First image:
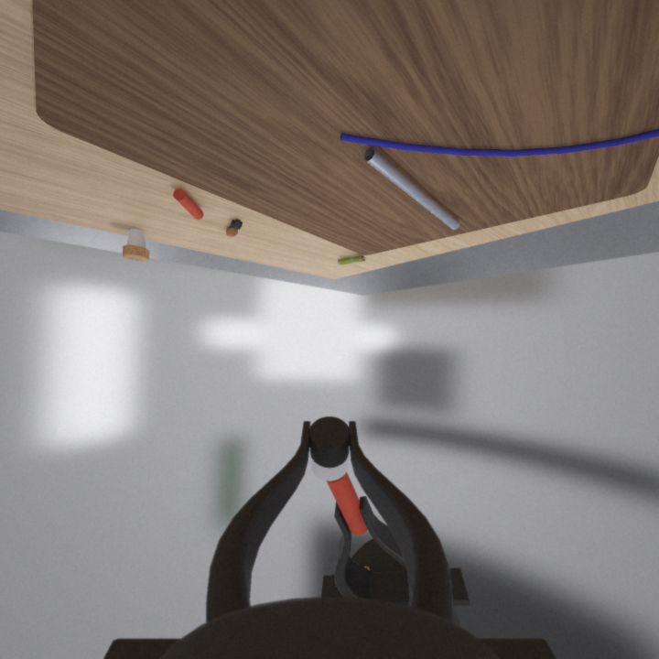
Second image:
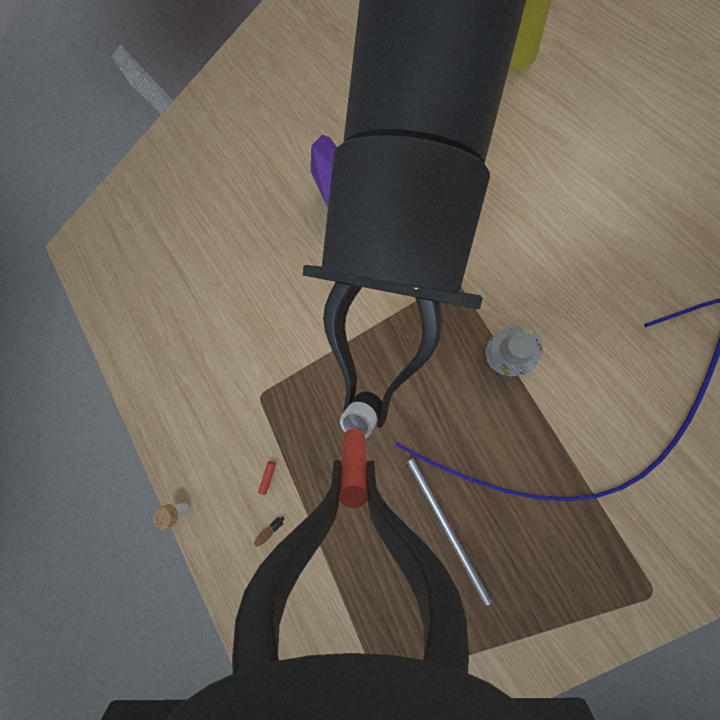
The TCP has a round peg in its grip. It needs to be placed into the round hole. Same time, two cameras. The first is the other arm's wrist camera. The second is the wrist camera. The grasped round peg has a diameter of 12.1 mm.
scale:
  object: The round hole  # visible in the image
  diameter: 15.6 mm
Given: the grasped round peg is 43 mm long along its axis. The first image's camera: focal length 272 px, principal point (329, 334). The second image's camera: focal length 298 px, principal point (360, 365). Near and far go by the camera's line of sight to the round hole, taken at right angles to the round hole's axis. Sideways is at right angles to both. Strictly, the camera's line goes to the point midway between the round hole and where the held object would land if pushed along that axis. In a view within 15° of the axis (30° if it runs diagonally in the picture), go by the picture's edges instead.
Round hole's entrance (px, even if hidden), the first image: (329, 463)
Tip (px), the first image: (334, 472)
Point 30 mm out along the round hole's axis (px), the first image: (329, 497)
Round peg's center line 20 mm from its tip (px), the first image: (346, 497)
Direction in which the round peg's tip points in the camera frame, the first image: [-0.34, -0.88, -0.33]
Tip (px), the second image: (354, 437)
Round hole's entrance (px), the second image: (355, 425)
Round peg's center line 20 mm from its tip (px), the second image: (353, 461)
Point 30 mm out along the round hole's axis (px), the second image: (333, 459)
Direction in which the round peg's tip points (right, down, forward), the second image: [-0.01, -0.35, 0.94]
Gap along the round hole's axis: 9.1 mm
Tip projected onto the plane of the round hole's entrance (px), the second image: (359, 428)
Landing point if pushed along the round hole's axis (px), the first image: (335, 461)
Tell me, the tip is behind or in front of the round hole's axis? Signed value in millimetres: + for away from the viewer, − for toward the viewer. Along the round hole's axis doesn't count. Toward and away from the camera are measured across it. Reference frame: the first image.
1.1
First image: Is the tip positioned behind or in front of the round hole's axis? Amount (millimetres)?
1.1 mm behind
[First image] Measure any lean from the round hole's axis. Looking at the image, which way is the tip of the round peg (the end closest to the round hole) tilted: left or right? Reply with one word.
left
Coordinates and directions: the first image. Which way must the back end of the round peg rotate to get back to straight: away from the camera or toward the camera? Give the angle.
Away from the camera, 7°
